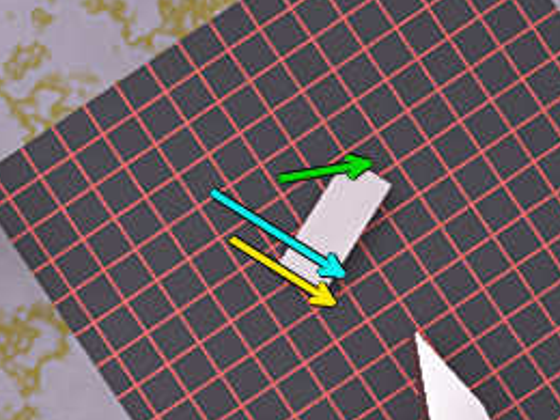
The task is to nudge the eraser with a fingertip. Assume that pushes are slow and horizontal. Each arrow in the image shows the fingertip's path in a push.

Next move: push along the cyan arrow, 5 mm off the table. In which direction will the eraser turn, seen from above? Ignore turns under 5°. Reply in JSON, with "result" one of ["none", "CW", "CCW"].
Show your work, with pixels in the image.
The push goes from (214, 193) to (340, 273).
In the image, it goes mostly right.
The center of mass is at (333, 228).
The push's line passes below the center of mass.
Pushing right, below the center of mass, turns it counterclockwise.
Answer: {"result": "CCW"}
